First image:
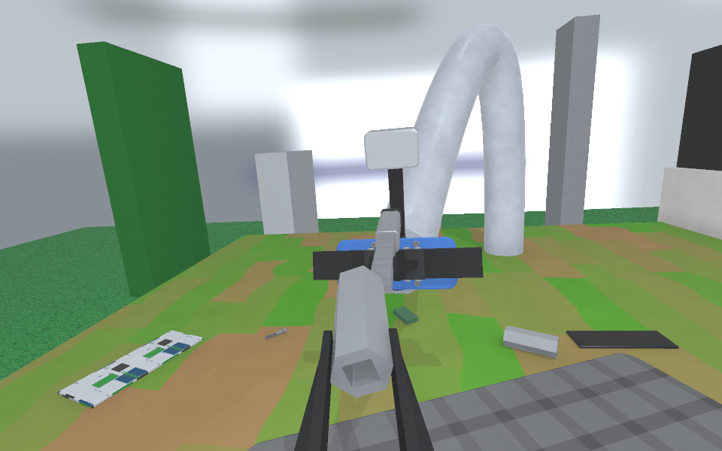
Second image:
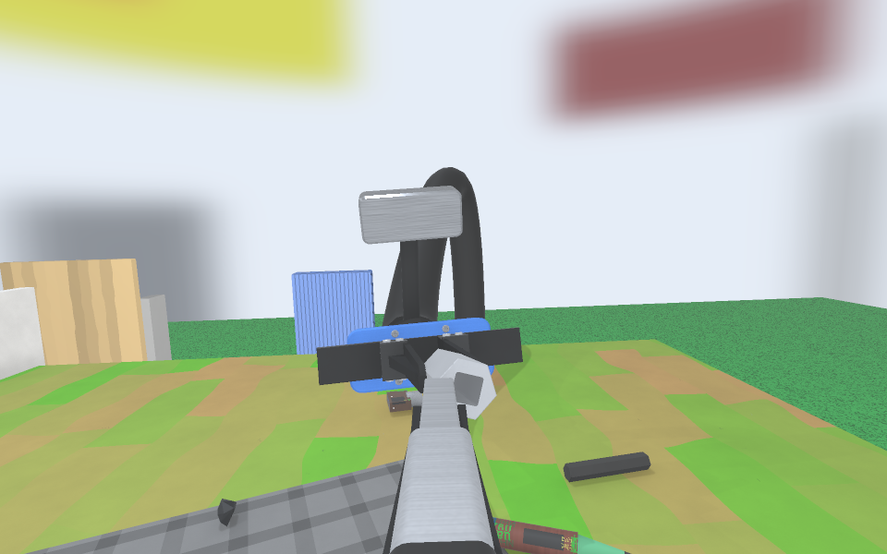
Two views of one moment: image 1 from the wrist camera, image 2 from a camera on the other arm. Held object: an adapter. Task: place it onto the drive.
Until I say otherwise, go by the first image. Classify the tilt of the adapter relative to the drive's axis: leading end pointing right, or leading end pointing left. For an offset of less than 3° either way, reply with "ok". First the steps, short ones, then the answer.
Leading end at (359, 285)
30 mm back along its center line: (360, 331)
If it were straight, that would be at (348, 325)
The difference has a component of 13.0 px right
At about 2.74 px/mm, that's 13.0 / 2.74 = 4.7 mm
Its back end leans asin(4.7 / 30) = 9° that way, so its leading end points left
So: Left
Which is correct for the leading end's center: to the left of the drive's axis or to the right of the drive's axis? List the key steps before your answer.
Leading end at (359, 285), drive at (380, 284)
Gap along the axis ≈ 1.9 mm
Pushed straight on, it lands at (359, 283)
Its miss has a component of 20.6 px left
Scale that way ≈ 2.25 px/mm
Offset = 20.6 / 2.25 = 9.2 mm
So: Left
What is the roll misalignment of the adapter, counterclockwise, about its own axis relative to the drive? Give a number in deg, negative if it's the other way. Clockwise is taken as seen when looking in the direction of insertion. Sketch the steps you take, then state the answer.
Across its leading end, its midline runs from (337, 292) to (380, 278)
Matched to the drive, that would run from (336, 287) to (381, 283)
So it's rolled about 15° counterclockwise
So: 15
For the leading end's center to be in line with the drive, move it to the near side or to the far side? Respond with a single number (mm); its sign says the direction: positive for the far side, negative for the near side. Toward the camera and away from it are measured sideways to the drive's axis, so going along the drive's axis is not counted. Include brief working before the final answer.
The first image: leading end at (359, 285), drive at (380, 284)
The second image: leading end at (466, 389), drive at (439, 392)
Let g be the gap along the axis, d the offset away from the first image's camera, and s the offset to the right in the first image
s ≈ -9.2 mm
In the first image it looks 2.3 mm out along the axis: 0.47 g + 0.88 d + 0.05 s = 2.3
In the second image it looks 0.8 mm out along the axis: 0.27 g - 0.93 d - 0.25 s = 0.8
Solving: g = 1.8 mm, d = 2.1 mm
So: -2.1
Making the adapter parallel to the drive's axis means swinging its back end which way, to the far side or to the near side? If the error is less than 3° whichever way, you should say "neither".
Near side
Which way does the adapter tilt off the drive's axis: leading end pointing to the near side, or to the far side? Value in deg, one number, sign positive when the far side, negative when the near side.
-4
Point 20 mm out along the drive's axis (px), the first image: (376, 308)
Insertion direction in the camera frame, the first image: [0.12, -0.33, 0.94]
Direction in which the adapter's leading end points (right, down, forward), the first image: [-0.03, -0.42, 0.91]
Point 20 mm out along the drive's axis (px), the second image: (438, 377)
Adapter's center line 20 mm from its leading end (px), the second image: (456, 380)
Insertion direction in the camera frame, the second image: [0.03, 0.02, -1.00]
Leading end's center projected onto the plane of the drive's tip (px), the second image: (467, 390)
